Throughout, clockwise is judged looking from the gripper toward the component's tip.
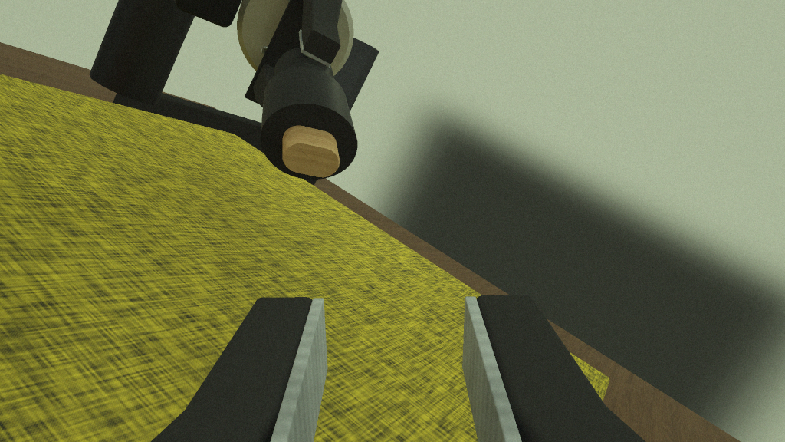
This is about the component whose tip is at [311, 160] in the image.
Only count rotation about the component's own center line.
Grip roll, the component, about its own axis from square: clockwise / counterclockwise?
clockwise
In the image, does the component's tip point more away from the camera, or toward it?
toward
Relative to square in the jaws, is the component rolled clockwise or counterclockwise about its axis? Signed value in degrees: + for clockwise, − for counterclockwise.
13
